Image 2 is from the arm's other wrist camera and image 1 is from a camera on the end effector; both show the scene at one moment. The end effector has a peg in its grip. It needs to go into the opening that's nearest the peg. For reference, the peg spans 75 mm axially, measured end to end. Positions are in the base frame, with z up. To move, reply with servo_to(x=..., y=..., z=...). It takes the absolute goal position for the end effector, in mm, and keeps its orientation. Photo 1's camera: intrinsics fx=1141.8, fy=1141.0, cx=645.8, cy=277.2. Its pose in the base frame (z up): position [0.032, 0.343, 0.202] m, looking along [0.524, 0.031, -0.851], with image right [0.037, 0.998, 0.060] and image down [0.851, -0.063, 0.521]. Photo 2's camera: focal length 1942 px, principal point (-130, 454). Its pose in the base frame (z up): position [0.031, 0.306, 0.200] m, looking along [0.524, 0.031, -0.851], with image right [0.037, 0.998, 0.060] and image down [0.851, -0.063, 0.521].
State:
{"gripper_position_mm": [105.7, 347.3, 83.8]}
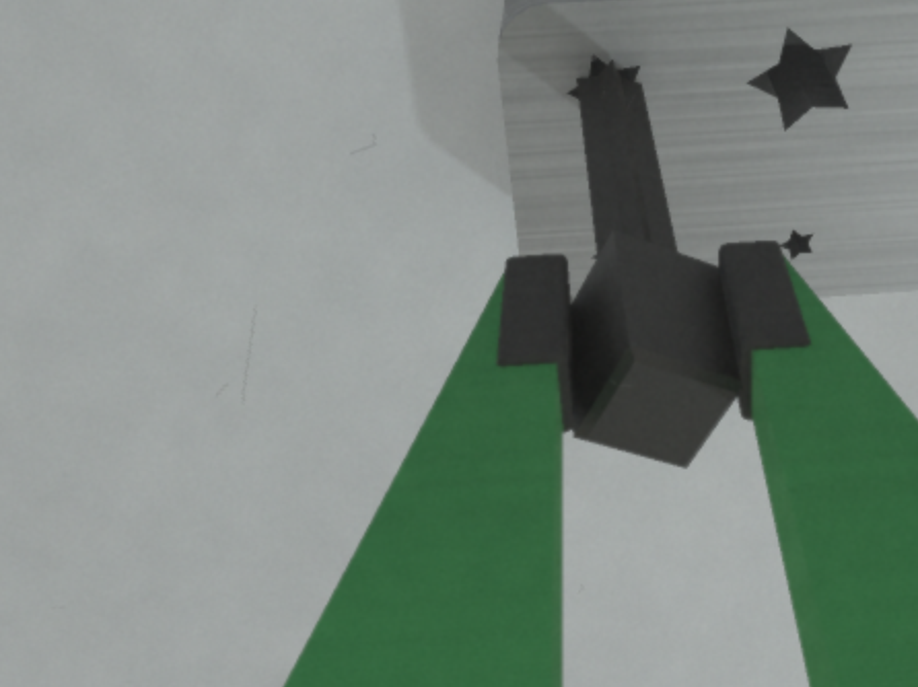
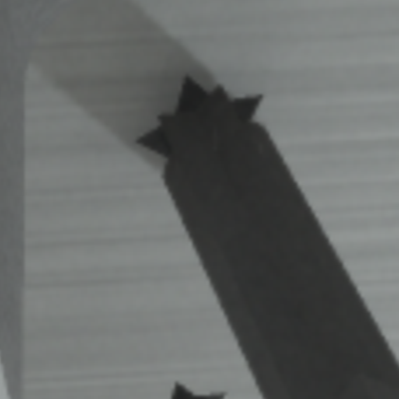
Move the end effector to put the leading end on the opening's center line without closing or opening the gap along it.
servo_to(x=106.1, y=347.3, z=83.8)
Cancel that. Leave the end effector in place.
servo_to(x=105.7, y=347.3, z=83.8)
